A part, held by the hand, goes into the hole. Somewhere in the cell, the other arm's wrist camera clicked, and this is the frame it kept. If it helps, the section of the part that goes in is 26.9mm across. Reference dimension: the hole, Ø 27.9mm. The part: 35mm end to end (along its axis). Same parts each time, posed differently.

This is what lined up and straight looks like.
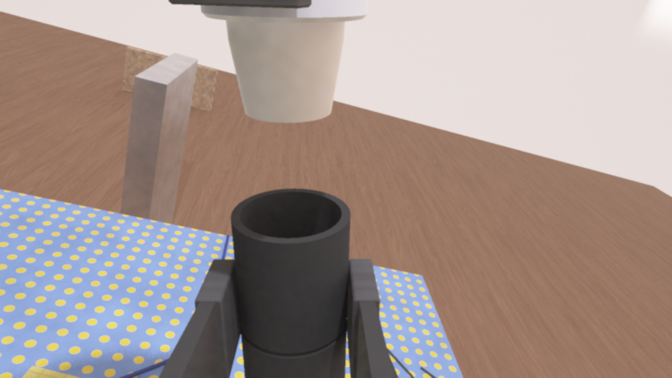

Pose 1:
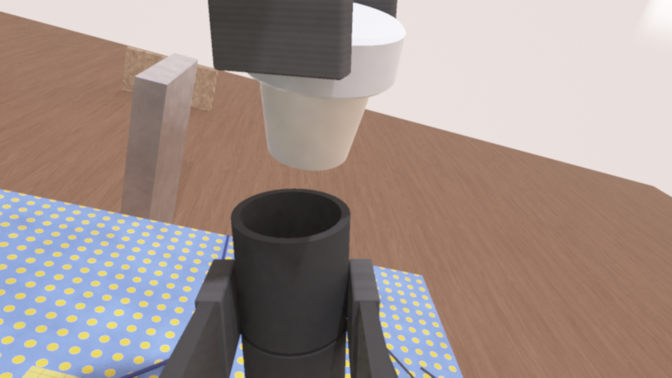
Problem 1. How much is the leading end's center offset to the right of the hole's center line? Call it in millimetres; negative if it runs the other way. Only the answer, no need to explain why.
4.8

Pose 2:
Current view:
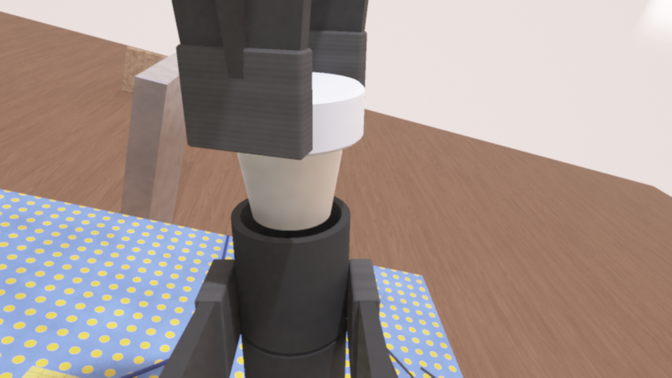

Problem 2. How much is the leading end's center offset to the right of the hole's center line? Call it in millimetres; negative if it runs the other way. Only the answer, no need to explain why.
0.2

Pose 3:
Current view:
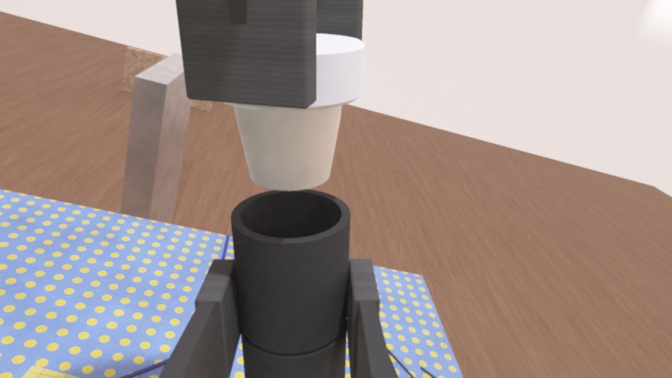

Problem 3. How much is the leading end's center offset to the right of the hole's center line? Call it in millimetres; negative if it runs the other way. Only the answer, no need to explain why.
0.0

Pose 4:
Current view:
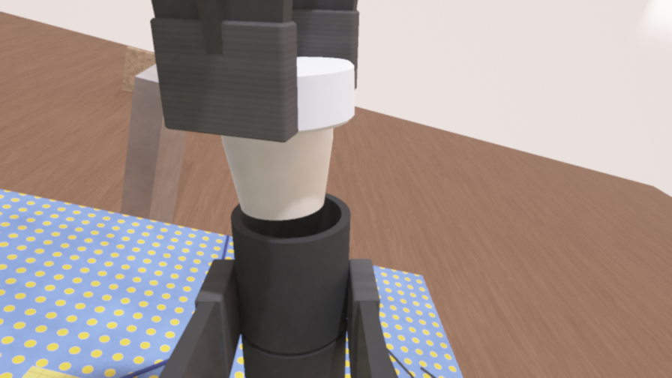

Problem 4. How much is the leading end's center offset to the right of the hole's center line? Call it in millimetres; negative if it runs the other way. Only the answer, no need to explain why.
-2.2

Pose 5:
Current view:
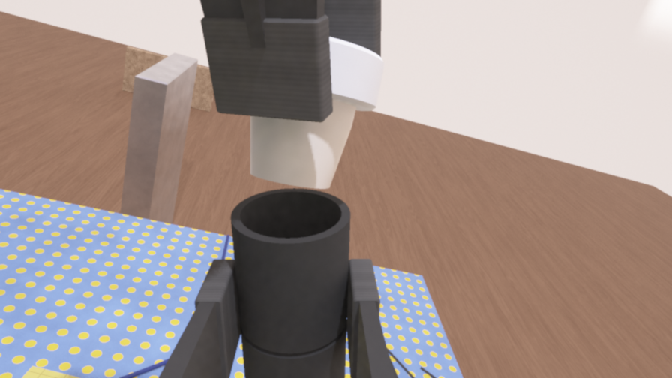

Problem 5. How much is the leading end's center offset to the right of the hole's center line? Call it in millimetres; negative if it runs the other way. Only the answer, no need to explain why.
0.0

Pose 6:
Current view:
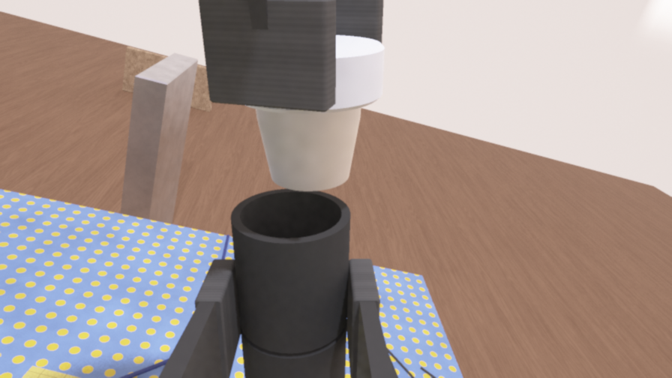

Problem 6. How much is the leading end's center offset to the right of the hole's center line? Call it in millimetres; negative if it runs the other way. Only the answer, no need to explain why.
5.4

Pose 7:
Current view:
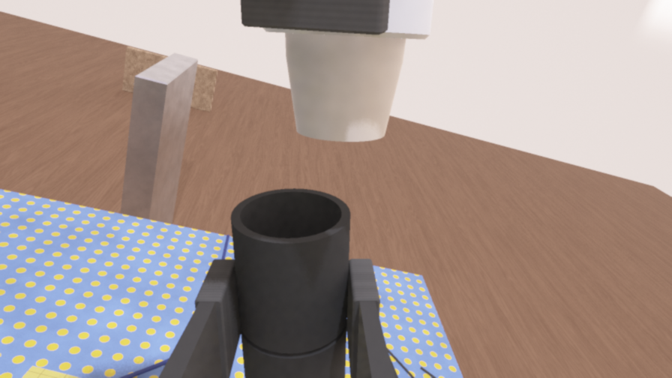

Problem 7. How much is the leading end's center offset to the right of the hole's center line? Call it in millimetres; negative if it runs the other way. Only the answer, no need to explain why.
12.8
